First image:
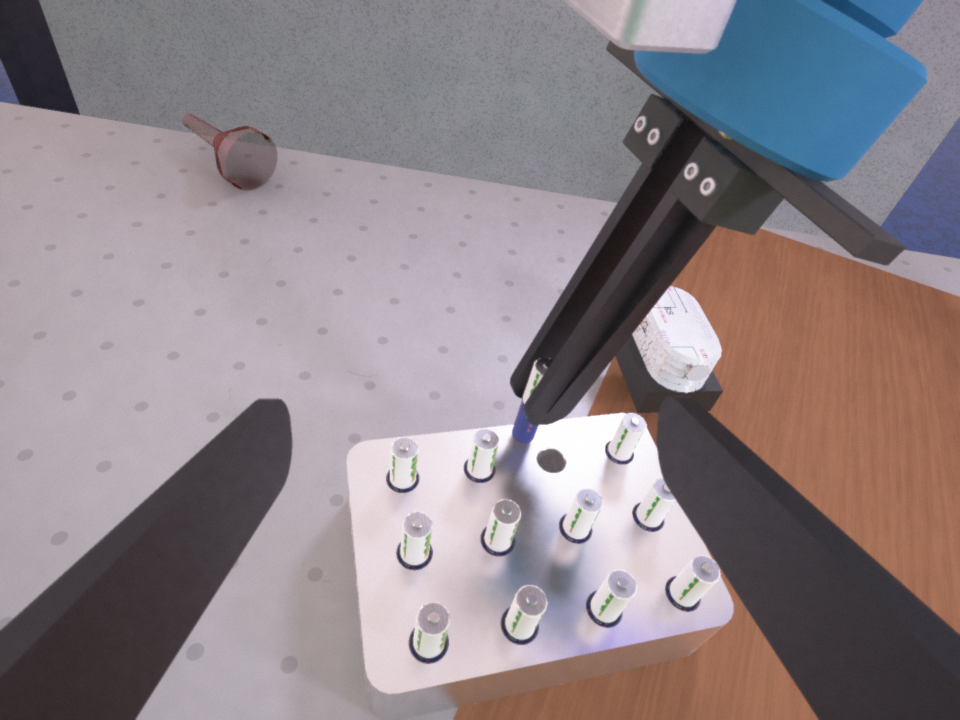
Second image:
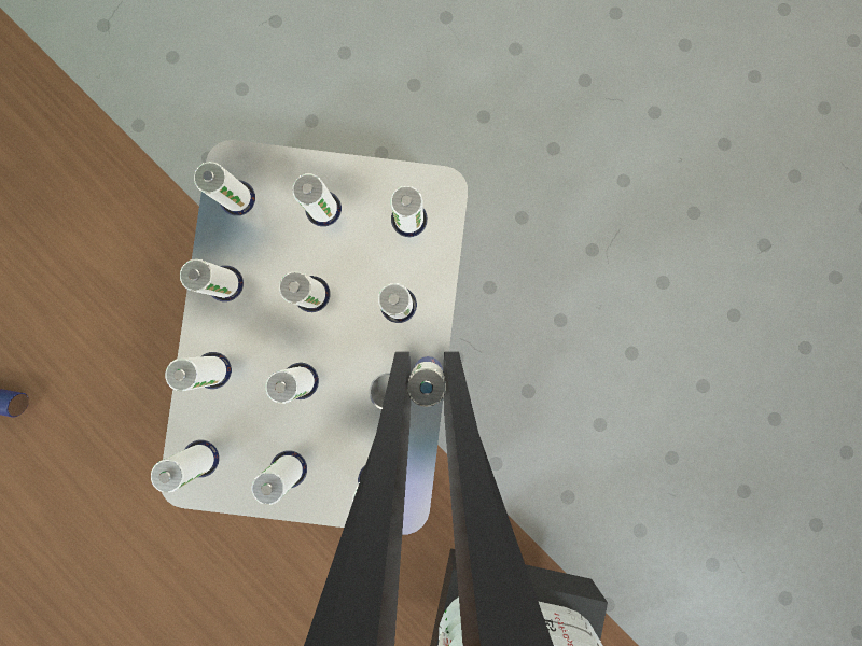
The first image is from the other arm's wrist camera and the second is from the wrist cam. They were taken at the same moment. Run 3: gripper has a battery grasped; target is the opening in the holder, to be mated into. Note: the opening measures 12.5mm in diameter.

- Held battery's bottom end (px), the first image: (523, 434)
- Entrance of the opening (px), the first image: (551, 460)
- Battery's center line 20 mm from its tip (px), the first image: (533, 405)
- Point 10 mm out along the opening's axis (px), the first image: (556, 446)
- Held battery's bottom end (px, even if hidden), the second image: (428, 370)
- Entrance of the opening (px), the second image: (387, 391)
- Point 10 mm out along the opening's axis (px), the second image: (385, 394)
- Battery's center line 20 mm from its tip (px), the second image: (427, 377)
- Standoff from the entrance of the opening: 2 mm
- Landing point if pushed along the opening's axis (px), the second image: (428, 370)
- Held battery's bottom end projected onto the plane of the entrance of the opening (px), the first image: (522, 436)

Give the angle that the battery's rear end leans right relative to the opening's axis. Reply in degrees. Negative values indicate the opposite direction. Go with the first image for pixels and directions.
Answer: 2

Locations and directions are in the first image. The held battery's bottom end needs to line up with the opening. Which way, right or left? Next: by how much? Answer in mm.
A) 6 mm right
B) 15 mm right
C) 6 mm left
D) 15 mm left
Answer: B

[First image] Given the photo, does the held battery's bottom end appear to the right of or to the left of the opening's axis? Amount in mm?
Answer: 15 mm left

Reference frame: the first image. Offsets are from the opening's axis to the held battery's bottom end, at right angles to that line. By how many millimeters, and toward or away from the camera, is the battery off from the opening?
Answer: 7 mm away from the camera.

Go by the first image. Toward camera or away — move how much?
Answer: 7 mm toward the camera.
